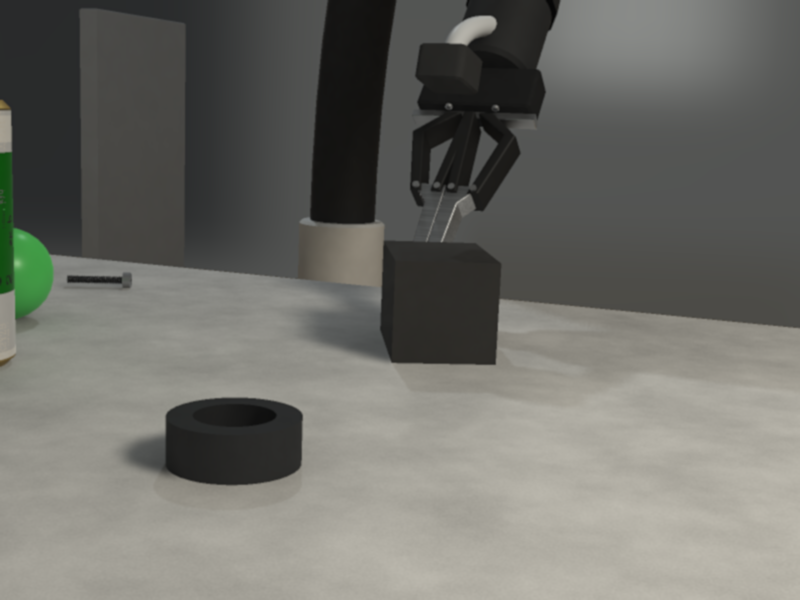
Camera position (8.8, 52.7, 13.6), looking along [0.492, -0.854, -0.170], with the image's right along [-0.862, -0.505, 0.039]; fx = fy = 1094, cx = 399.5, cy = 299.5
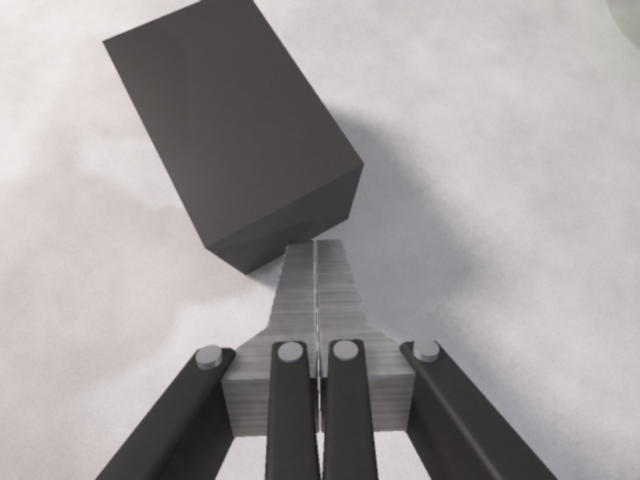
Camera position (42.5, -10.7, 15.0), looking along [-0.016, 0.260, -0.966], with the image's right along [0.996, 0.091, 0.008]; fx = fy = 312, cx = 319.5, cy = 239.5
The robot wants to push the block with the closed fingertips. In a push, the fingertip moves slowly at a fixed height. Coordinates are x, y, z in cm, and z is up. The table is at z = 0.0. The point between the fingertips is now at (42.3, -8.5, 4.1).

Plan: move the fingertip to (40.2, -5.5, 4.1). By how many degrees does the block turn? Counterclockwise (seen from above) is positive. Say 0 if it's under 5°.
0

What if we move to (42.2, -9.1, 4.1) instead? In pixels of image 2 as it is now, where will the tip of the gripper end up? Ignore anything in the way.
(311, 277)

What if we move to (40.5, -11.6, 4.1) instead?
(253, 346)

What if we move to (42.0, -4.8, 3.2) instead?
(317, 178)

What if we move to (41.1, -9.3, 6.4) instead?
(271, 268)

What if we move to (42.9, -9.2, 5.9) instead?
(332, 272)
